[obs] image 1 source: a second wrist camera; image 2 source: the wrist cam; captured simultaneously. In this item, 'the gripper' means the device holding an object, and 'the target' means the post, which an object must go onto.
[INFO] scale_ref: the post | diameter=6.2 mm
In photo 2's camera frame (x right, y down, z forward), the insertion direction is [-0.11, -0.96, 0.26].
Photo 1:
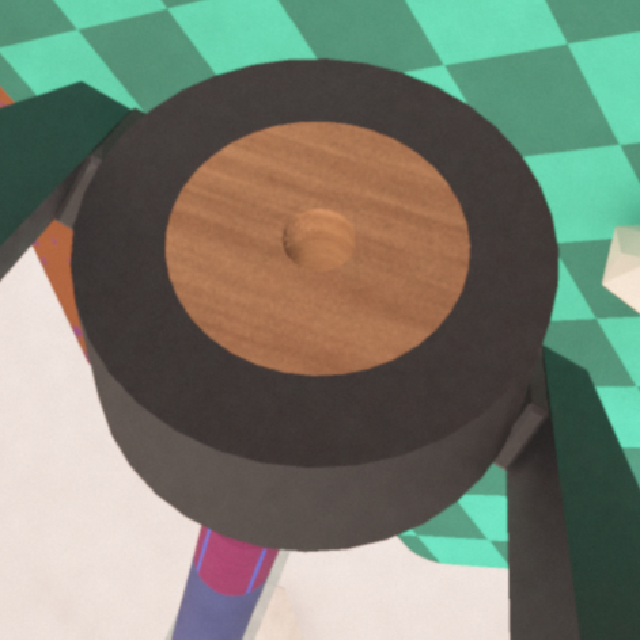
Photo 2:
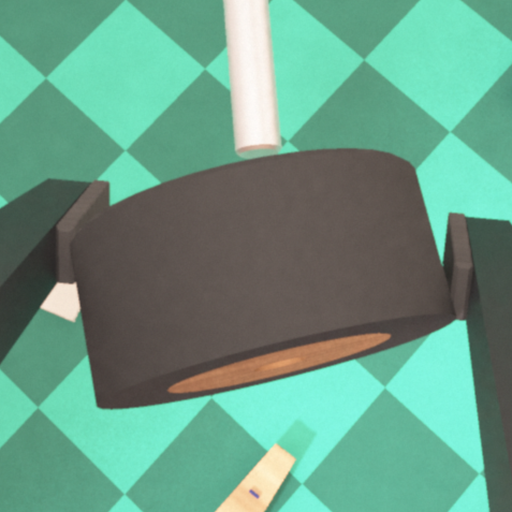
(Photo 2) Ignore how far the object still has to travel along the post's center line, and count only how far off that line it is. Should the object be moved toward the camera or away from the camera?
away from the camera

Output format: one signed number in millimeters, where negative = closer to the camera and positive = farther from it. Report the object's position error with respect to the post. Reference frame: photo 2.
-8

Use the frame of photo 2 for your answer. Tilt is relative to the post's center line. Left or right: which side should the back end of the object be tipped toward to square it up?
Left

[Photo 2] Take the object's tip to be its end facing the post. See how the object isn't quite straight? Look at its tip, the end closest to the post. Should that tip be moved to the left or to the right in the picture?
Right
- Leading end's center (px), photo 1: (314, 344)
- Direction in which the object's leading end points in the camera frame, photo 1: [-0.09, 0.61, 0.79]
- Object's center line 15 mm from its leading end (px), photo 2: (273, 329)
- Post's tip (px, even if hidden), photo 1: (315, 318)
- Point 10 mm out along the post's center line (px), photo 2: (265, 227)
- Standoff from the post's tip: 9 mm
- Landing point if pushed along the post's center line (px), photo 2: (240, 139)
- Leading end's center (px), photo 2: (246, 210)

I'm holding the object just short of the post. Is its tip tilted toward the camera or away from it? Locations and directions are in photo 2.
Away from the camera.
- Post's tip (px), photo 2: (258, 153)
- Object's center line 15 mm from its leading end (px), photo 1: (318, 264)
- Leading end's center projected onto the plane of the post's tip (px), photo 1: (300, 385)
